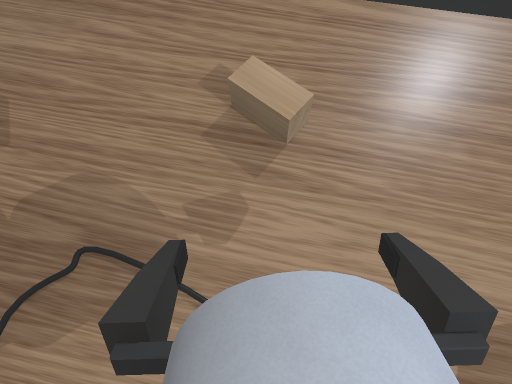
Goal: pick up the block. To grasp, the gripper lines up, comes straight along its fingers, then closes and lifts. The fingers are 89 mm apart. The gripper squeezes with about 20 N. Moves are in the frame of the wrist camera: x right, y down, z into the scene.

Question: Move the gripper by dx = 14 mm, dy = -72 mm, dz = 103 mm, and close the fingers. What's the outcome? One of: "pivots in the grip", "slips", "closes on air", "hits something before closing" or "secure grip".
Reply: slips
